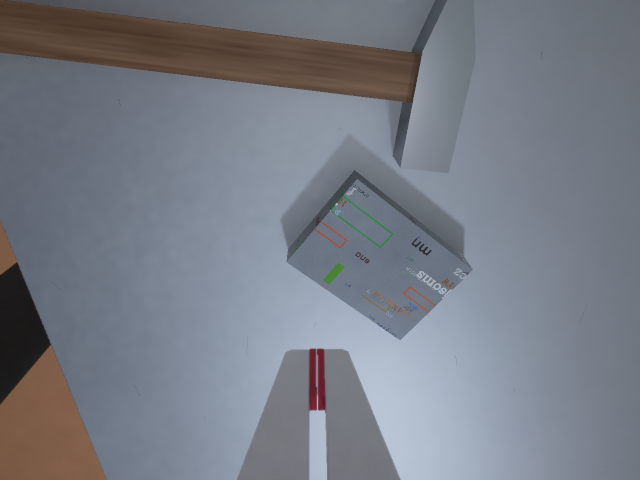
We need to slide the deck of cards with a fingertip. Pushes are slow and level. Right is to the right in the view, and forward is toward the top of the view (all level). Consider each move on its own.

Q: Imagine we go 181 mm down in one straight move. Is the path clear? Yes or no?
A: No

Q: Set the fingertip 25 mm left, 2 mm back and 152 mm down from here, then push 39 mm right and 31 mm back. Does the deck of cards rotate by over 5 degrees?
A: No.

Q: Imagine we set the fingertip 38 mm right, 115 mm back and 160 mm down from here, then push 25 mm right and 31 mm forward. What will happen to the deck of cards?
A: It slides, and turns counterclockwise by about 20° (seen from above).

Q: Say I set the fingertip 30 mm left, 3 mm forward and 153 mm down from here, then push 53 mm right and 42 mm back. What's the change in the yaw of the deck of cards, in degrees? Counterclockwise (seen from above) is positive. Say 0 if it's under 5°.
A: 0

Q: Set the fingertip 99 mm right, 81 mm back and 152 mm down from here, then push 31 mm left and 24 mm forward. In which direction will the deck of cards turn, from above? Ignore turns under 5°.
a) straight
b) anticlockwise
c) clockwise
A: b

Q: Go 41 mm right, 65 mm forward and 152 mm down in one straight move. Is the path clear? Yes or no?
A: No
